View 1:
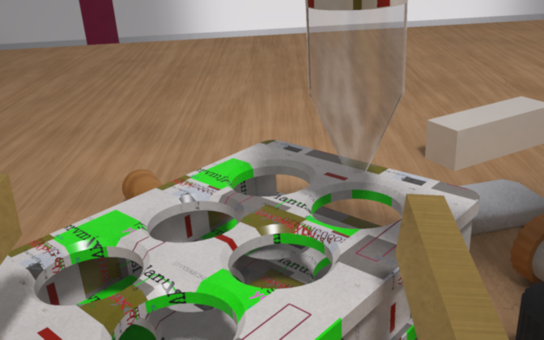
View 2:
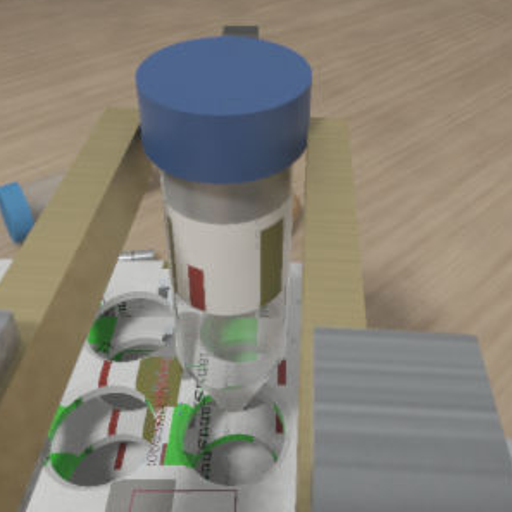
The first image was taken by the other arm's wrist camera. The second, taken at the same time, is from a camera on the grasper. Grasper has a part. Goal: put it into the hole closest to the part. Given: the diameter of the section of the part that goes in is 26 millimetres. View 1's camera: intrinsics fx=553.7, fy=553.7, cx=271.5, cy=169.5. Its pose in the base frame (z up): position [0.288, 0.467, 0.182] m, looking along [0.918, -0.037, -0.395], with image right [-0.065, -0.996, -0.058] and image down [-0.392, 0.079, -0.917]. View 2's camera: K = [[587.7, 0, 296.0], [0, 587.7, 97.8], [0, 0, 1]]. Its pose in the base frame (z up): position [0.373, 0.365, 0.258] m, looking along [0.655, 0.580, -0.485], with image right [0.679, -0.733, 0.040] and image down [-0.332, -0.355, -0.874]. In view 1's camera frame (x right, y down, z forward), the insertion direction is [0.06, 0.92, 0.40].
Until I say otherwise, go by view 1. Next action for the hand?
It's lined up and straight, so guide it straight in.
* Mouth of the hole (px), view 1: (356, 203)
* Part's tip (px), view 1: (356, 168)
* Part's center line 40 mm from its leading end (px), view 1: (355, 29)
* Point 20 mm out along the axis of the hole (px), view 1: (356, 141)
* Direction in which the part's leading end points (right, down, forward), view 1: [0.06, 0.92, 0.40]
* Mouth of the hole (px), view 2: (234, 427)
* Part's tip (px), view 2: (233, 400)
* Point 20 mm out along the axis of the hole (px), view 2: (233, 379)
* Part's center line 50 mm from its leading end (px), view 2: (230, 256)
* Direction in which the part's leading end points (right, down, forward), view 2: [-0.04, 0.87, 0.48]
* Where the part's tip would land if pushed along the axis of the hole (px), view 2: (234, 427)
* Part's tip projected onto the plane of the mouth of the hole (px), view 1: (355, 203)
